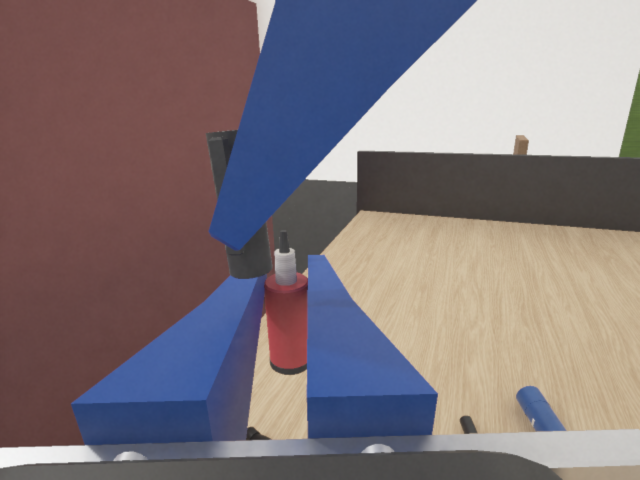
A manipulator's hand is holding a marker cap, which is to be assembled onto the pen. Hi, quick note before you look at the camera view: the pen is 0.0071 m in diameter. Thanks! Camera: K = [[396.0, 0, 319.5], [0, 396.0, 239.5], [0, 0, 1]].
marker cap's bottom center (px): [251, 271]
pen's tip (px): [283, 231]
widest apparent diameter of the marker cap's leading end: 43 px
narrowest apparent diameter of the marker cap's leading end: 15 px
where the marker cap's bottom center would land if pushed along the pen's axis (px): [252, 279]
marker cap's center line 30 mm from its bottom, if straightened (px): [239, 139]

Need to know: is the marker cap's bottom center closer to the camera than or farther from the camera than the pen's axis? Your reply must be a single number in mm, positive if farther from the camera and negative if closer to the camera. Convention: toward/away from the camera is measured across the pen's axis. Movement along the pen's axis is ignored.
-32.3

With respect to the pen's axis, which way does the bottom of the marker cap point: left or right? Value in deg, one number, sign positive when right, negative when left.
3

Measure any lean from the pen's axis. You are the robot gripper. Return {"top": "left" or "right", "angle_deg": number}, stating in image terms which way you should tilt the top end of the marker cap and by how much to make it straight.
{"top": "right", "angle_deg": 3}

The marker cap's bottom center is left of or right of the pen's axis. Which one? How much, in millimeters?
left, 9.2 mm

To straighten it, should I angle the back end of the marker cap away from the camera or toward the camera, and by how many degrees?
Toward the camera, 5 degrees
